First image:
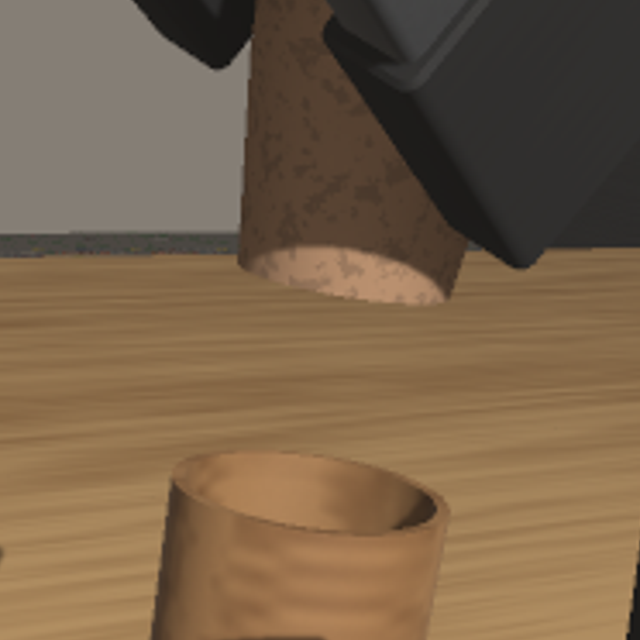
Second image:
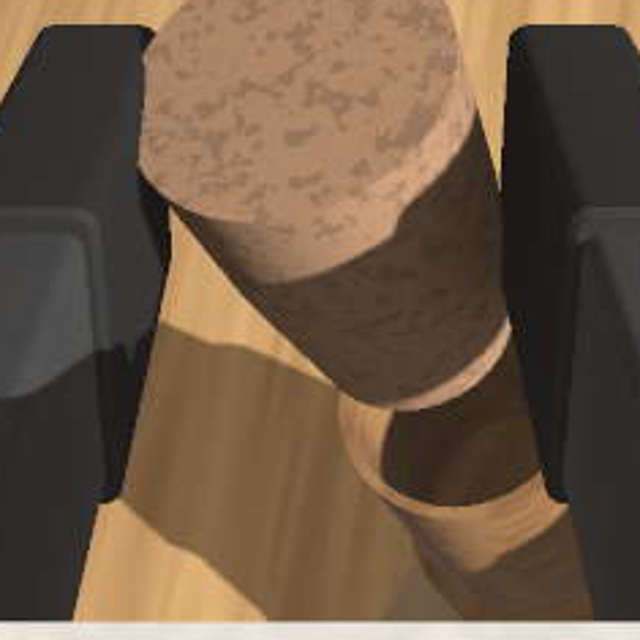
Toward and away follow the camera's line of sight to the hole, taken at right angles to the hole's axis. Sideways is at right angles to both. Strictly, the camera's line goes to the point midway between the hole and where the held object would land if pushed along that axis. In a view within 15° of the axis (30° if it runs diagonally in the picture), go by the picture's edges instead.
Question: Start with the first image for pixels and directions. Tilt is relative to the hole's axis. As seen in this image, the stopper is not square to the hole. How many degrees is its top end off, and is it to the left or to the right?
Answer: 1.9 degrees, to the right
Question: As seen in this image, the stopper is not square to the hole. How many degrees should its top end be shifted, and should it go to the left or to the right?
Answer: 1.9 degrees, to the left
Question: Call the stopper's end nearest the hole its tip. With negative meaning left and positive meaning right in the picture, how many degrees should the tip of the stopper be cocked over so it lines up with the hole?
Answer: 1.9°
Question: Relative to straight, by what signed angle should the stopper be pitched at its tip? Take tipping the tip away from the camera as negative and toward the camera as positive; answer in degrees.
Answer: -1.6°
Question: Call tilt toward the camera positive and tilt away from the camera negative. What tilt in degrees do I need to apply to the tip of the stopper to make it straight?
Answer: -1.6°
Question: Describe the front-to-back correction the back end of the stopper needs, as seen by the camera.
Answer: Leaning toward the camera
